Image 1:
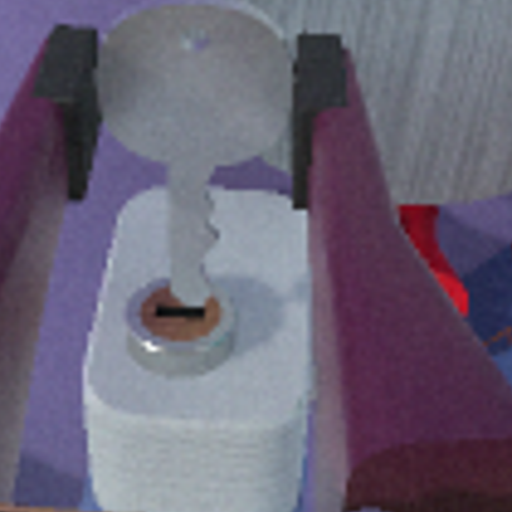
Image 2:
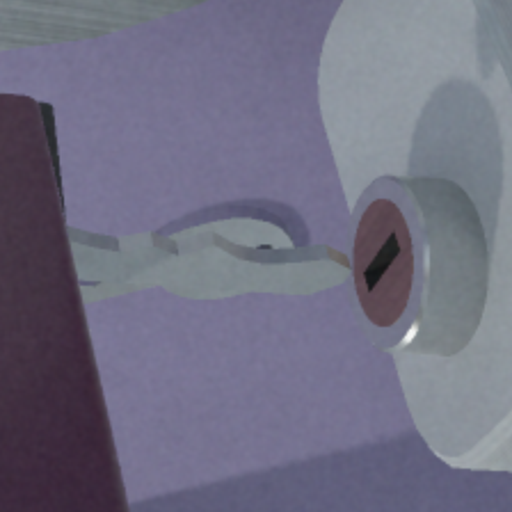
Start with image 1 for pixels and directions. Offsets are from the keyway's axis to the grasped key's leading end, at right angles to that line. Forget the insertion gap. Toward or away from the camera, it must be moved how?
Away from the camera
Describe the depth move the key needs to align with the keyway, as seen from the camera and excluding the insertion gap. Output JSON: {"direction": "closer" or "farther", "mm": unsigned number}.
{"direction": "farther", "mm": 3}
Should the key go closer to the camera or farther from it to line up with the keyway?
Farther
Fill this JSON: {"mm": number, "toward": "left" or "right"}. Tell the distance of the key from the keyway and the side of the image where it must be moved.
{"mm": 2, "toward": "left"}
